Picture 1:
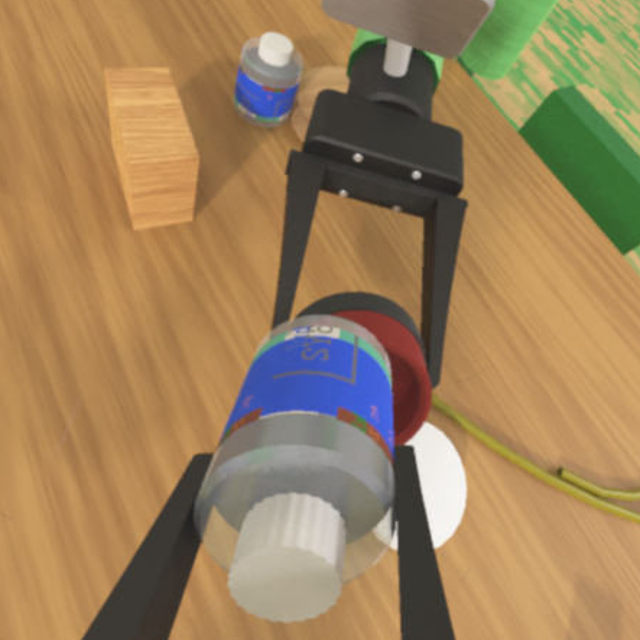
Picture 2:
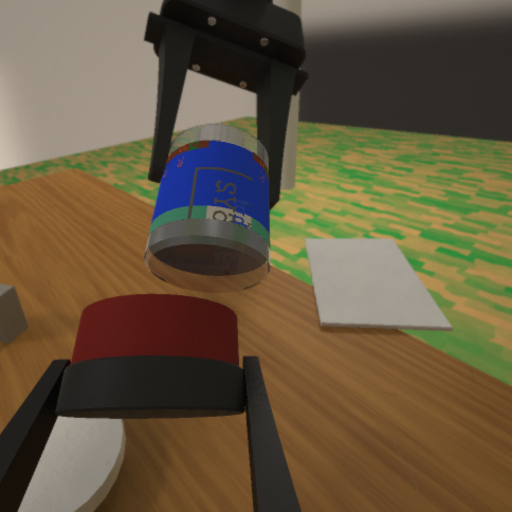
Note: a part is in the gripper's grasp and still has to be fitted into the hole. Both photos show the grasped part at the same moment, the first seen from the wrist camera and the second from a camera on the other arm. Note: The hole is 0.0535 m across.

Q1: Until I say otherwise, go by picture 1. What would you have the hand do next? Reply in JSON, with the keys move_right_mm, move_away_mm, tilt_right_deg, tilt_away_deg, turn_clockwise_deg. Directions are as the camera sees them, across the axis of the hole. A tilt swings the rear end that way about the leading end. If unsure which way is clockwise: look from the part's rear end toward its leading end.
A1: {"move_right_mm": 12.1, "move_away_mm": 25.7, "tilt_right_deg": 5, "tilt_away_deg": 0, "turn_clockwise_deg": 0}
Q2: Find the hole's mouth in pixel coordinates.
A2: [355, 404]
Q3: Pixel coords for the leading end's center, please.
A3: [322, 371]
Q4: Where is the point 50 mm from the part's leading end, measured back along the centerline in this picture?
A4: [299, 500]
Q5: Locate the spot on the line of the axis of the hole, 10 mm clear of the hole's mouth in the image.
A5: [356, 423]
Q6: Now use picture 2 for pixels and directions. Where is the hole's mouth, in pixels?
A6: [161, 318]
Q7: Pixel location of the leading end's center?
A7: [206, 271]
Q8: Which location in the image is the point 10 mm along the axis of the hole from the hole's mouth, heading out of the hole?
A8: [163, 294]
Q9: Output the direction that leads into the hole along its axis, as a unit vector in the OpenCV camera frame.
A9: [0.02, 0.82, -0.57]
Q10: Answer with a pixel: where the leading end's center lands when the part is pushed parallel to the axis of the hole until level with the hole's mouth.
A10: [206, 301]
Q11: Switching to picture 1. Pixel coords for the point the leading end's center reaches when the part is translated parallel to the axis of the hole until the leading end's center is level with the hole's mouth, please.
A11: [323, 351]
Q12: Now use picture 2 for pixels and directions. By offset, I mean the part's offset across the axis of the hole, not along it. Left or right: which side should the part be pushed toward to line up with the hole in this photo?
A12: left
